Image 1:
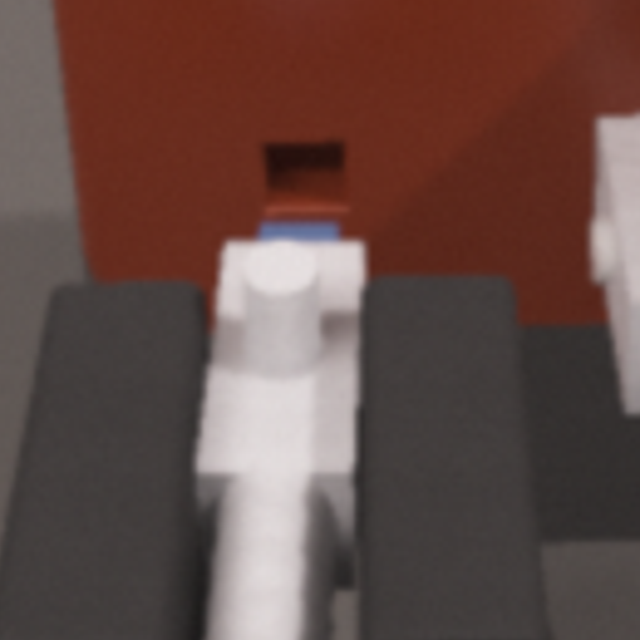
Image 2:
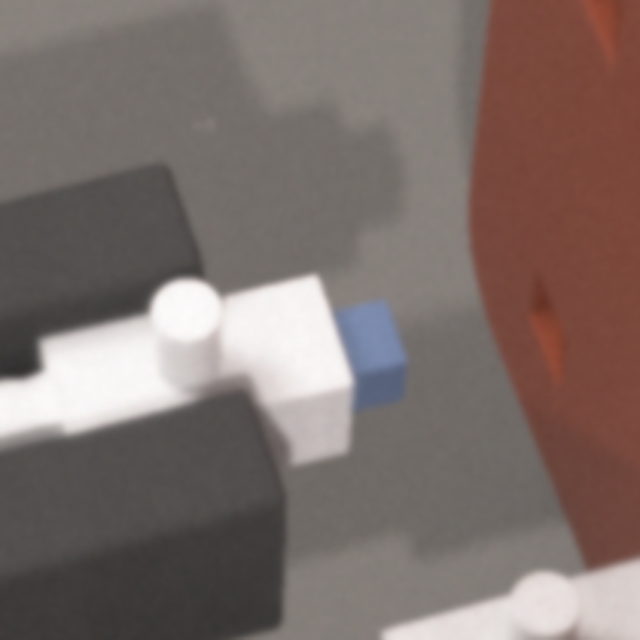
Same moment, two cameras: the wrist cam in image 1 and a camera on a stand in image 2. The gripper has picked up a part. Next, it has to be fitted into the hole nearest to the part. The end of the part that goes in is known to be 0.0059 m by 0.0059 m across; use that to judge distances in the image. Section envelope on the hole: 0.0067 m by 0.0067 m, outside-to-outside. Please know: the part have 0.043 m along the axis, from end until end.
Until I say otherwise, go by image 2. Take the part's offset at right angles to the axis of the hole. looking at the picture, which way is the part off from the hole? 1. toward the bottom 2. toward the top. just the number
2
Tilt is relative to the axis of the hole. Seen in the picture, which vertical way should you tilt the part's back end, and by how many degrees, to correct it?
Down, 1.5°
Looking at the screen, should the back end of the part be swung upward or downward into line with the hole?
downward
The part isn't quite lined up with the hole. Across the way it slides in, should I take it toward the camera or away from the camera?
away
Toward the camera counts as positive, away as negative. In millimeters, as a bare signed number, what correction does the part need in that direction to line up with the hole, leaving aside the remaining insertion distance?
-2.7
